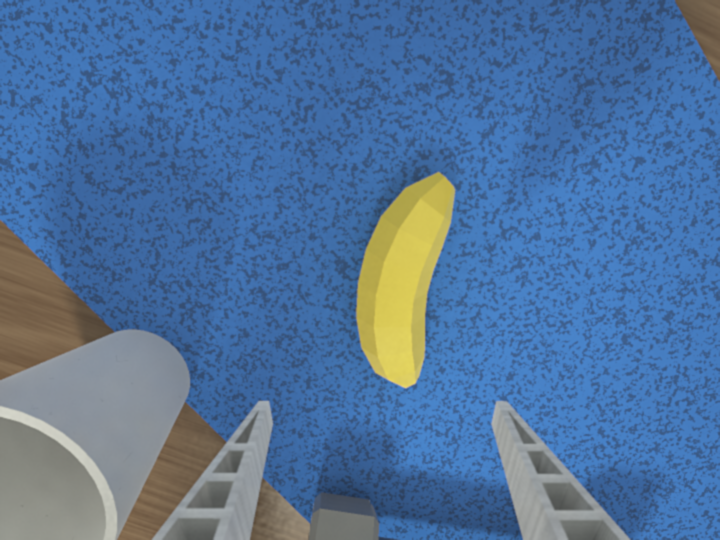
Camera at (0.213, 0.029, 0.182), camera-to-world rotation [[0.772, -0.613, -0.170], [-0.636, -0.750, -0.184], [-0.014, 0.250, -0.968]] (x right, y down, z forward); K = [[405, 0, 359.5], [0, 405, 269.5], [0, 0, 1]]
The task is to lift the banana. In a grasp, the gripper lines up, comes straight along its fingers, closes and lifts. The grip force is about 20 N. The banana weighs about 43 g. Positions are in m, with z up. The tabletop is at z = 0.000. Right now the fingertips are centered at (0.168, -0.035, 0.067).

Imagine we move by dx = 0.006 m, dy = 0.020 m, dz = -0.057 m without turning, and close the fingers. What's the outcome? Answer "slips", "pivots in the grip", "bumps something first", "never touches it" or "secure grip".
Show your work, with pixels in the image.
Open fingertips: (279, 299) and (439, 298)
Their height above the table: 0.009 m
Way in: clear.
The fingers overlap it by 0.019 m from their tips.
Width at the pads: 0.031 m
Once gripped, the pads press on it head-on.
Weight: about 43 g
Center of mass: (400, 288)
The pads can hold that.
Answer: secure grip
